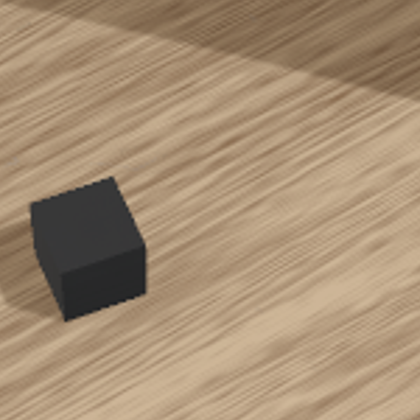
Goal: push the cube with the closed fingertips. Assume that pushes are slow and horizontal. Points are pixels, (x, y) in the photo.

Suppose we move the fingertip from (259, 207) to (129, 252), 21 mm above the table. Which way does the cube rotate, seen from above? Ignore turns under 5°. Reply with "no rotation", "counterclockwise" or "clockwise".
clockwise
